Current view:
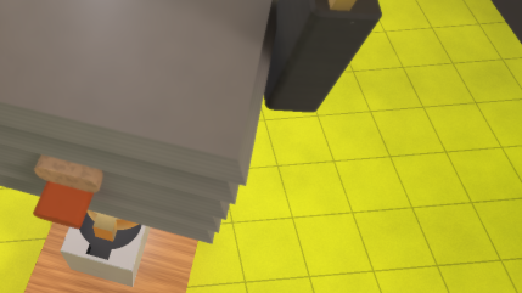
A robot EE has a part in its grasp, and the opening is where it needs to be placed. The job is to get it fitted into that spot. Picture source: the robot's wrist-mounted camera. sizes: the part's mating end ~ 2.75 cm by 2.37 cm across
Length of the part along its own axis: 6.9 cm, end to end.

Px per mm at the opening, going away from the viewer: 2.2
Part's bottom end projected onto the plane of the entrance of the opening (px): [121, 229]
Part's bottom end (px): [118, 199]
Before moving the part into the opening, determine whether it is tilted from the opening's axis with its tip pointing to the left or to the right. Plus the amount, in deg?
1.1 deg left
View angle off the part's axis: 27.5 deg
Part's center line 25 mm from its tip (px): [116, 158]
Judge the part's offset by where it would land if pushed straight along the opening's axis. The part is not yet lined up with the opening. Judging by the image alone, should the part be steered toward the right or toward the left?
Toward the left
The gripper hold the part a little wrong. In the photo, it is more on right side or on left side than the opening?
Right side
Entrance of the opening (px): [110, 218]
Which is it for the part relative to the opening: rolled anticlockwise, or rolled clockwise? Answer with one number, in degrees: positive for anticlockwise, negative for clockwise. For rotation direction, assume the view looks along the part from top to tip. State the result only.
-0.2
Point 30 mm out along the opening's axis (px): [104, 184]
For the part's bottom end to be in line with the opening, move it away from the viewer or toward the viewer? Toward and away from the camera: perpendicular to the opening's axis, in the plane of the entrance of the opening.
Away
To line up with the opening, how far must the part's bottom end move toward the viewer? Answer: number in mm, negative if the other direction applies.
-5.2
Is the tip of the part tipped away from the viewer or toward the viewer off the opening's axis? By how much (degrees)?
0.9 deg toward
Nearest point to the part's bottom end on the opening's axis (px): [105, 188]
